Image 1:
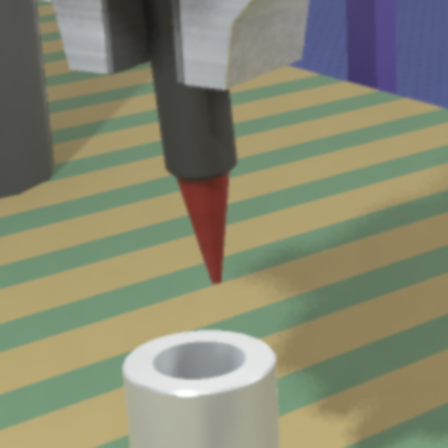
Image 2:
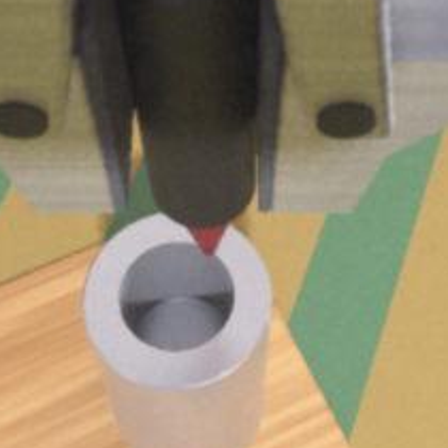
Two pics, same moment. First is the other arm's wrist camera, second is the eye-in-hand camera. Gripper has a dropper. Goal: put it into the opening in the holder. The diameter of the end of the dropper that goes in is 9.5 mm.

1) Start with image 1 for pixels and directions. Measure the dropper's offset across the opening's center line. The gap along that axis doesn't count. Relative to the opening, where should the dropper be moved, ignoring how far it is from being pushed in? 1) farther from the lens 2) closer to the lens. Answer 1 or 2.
1
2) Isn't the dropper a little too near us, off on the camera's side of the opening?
Yes
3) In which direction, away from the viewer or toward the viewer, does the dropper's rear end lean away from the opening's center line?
Toward
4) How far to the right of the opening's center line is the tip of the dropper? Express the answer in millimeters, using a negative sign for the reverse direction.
3.9
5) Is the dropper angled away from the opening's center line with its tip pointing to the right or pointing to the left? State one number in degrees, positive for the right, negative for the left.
3
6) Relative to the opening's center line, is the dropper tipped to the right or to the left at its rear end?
Left
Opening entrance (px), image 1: (199, 359)
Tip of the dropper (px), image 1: (216, 282)
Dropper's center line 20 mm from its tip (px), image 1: (203, 175)
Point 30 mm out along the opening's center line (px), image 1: (187, 203)
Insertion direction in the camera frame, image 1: [-0.01, 0.91, 0.41]
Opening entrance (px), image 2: (176, 294)
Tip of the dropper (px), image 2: (209, 248)
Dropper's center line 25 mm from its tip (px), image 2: (202, 168)
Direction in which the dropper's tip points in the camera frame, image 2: [0.01, 0.50, 0.87]
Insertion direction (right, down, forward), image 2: [0.00, 0.57, 0.82]
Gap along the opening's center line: 16.2 mm
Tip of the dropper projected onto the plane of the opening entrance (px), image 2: (211, 297)
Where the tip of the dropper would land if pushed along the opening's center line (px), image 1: (222, 365)
